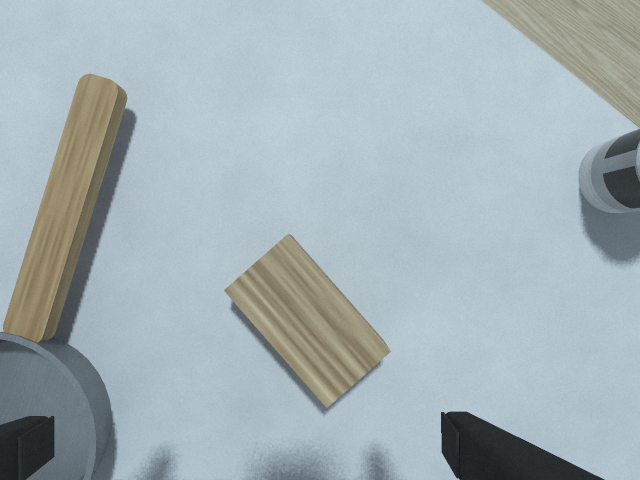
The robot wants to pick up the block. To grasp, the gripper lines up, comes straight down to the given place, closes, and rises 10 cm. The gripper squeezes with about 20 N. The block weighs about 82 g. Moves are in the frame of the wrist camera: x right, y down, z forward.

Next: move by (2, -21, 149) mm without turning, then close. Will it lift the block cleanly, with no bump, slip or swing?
Yes.

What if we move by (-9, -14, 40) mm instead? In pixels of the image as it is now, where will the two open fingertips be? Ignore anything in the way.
(84, 354) and (388, 351)
